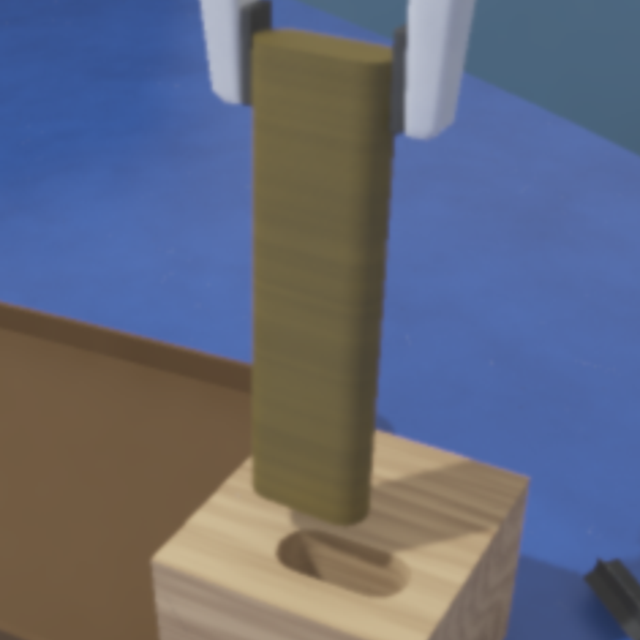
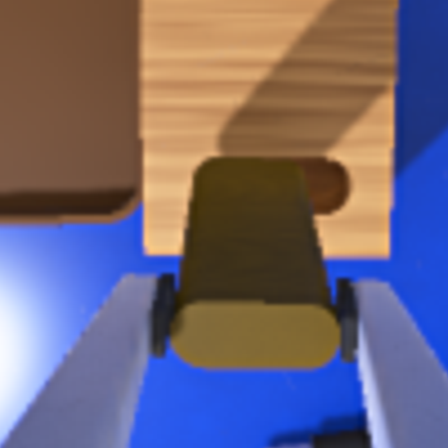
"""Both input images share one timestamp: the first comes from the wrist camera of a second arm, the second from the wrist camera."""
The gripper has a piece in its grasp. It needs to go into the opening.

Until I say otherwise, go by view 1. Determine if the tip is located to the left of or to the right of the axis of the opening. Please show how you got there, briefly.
Tip at (310, 497), opening at (342, 562)
Gap along the axis ≈ 10.2 mm
Pushed straight in, it lands at (310, 537)
Its miss has a component of 33.2 px to the left
Scale that way ≈ 5.02 px/mm
Offset = 33.2 / 5.02 = 6.6 mm
Final answer: left
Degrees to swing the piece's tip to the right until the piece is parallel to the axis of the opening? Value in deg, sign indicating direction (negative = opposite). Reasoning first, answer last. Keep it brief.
Tip at (310, 497)
50 mm back along its center line: (317, 270)
If it were straight, that would be at (311, 269)
The difference has a component of 6.5 px to the right
At about 5.8 px/mm, that's 6.5 / 5.8 = 1.1 mm
Its back end leans asin(1.1 / 50) = 1° that way, so its tip points to the left
Final answer: 1
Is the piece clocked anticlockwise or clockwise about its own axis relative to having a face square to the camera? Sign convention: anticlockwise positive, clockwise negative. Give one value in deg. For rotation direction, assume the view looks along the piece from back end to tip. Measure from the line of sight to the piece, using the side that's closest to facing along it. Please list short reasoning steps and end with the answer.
Across its tip, its midline runs from (256, 477) to (365, 517)
Square to the camera, that would run from (248, 495) to (372, 499)
So it's rolled about 28° clockwise
Final answer: -28
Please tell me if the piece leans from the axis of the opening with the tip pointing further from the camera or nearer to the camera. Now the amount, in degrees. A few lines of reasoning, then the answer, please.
If it were straight, the piece would be seen about 52° from end-on
It's seen about 51° from end-on
Its back end leans 52 - 51 = 1° nearer to the camera, so its tip points further from the camera
Final answer: 1 degree further
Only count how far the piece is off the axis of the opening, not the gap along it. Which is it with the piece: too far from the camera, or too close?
Too far from the camera, 7.7 mm.
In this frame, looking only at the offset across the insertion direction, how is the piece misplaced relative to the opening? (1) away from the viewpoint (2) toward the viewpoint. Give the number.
1
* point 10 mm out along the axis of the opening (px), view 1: (343, 523)
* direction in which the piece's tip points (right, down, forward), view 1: [-0.03, 0.76, 0.65]
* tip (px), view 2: (248, 180)
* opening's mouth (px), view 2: (290, 186)
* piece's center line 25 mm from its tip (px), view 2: (250, 211)
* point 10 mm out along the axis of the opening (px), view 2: (291, 197)
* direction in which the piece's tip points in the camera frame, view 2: [-0.03, -0.28, 0.96]
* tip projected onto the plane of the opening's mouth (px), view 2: (249, 169)
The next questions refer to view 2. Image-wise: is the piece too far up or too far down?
Too far up
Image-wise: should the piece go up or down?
Down
